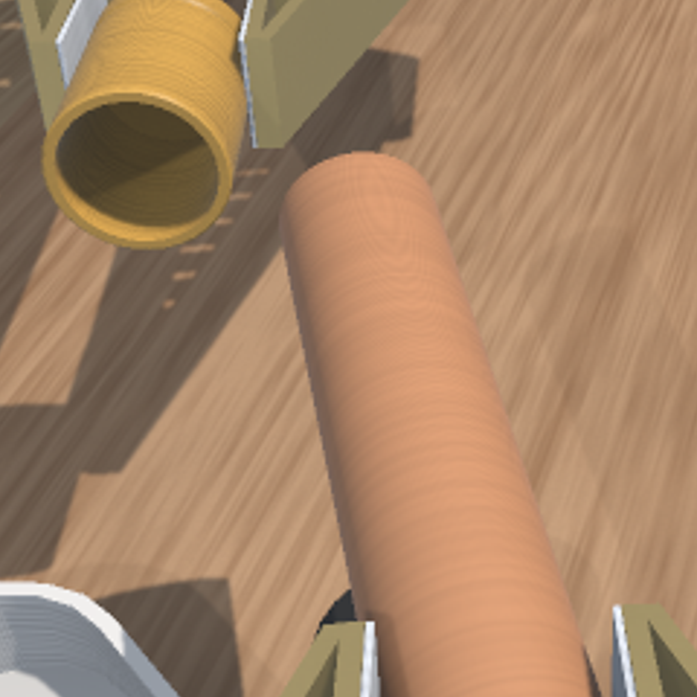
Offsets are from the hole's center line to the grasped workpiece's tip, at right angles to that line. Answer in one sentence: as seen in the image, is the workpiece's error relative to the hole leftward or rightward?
Its error is rightward.
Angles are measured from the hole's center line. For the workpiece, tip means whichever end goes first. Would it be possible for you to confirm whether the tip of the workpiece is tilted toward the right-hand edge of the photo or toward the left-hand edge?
It is tilted toward the left-hand edge.
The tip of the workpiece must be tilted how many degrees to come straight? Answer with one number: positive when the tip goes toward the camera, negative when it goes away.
-3°
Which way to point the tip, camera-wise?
Away from the camera.
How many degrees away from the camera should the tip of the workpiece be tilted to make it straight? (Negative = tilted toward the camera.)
3°
